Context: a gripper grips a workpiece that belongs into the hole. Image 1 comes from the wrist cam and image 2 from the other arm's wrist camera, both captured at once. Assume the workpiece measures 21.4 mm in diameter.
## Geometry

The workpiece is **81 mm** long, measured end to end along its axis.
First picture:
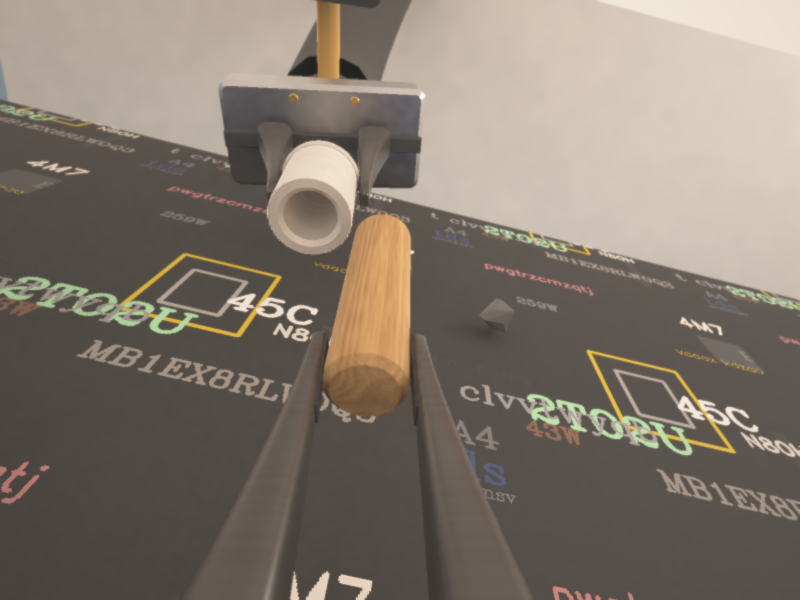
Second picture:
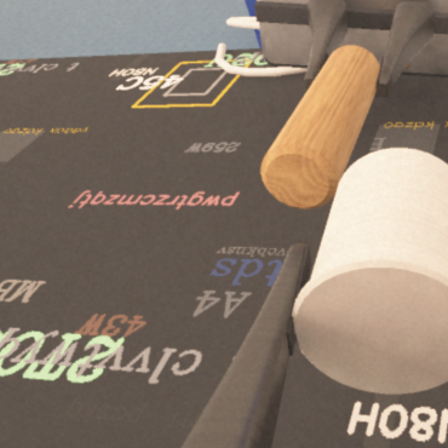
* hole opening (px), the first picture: [309, 218]
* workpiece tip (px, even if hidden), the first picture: [382, 237]
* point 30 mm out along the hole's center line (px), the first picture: [298, 255]
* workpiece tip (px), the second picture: [297, 181]
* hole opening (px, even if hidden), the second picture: [402, 205]
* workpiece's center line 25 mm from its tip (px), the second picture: [319, 138]
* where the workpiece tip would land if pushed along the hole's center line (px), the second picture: [288, 203]
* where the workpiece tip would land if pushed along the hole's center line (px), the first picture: [382, 225]
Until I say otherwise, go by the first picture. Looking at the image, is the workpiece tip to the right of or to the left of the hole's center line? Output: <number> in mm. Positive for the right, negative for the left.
+29
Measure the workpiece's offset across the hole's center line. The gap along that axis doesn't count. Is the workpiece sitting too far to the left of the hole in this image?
No
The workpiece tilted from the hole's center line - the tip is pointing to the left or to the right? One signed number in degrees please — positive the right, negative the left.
+3
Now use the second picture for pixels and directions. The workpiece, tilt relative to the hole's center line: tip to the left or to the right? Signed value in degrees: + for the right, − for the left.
-3
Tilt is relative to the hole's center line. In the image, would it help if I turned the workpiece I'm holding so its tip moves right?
Yes
